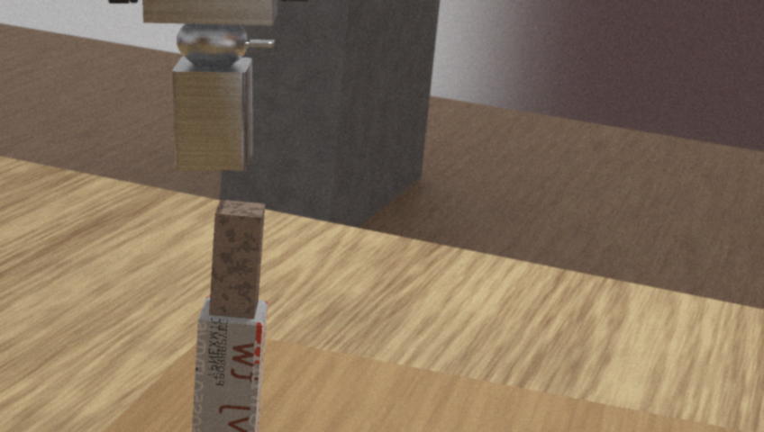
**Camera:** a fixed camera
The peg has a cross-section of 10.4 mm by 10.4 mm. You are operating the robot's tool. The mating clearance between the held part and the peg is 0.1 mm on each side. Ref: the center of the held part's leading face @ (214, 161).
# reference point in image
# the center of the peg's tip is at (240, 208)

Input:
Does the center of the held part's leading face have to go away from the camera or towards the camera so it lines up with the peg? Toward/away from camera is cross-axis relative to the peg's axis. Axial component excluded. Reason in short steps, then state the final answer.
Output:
Leading end at (214, 161), peg at (240, 208)
Gap along the axis ≈ 8.7 mm
Pushed straight on, it lands at (212, 197)
Its miss has a component of 9.6 px away from the camera
Scale that way ≈ 1.34 px/mm
Offset = 9.6 / 1.34 = 7.2 mm
Answer: Towards
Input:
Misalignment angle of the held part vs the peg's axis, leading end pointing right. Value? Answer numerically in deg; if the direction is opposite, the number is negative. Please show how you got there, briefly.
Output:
Leading end at (214, 161)
30 mm back along its center line: (212, 31)
If it were straight, that would be at (222, 32)
The difference has a component of 10.0 px left
At about 4.52 px/mm, that's 10.0 / 4.52 = 2.2 mm
Its tail end leans asin(2.2 / 30) = 4° that way, so its leading end points right
Answer: 4
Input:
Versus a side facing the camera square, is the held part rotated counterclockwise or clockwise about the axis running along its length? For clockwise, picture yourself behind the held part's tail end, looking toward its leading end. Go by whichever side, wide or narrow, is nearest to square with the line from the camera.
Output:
Clockwise
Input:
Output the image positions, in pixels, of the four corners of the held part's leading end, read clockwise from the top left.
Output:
(184, 151), (253, 152), (246, 171), (174, 170)
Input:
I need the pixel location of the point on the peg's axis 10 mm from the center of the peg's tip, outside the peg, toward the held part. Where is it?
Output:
(243, 166)
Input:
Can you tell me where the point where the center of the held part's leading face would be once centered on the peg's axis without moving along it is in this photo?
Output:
(242, 171)
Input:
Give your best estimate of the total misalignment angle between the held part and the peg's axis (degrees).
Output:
4°
